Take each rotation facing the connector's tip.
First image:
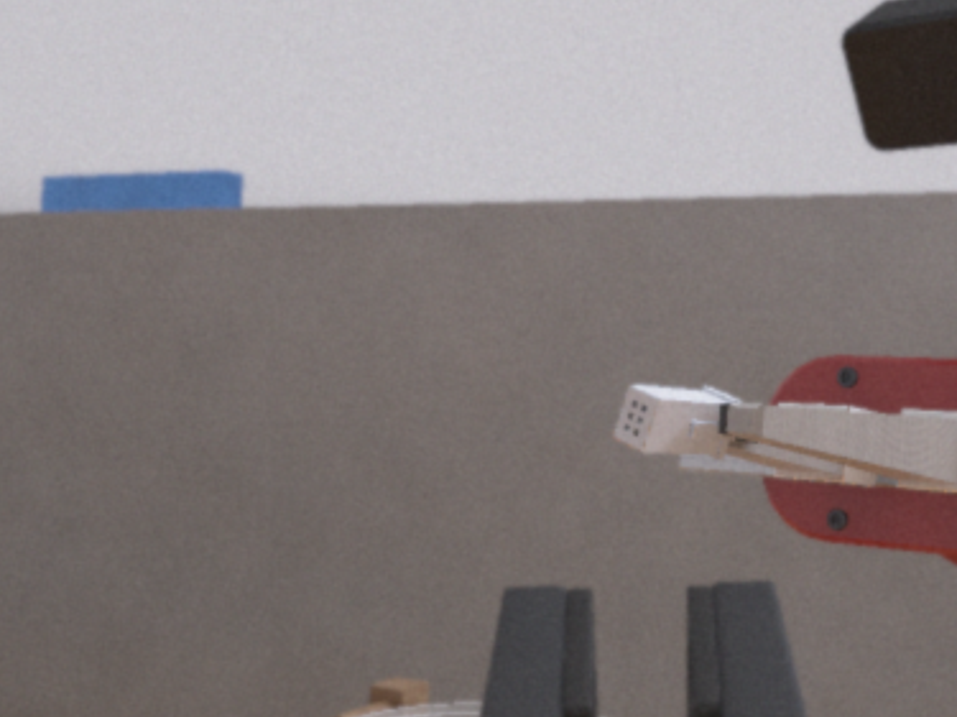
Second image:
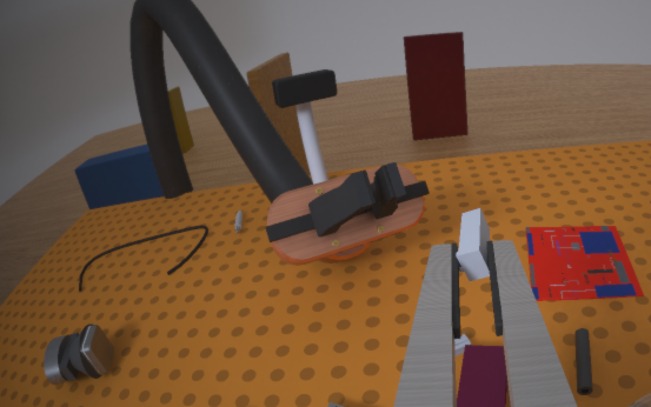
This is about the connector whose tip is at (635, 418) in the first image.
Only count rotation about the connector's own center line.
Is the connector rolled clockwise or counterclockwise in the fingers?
Clockwise
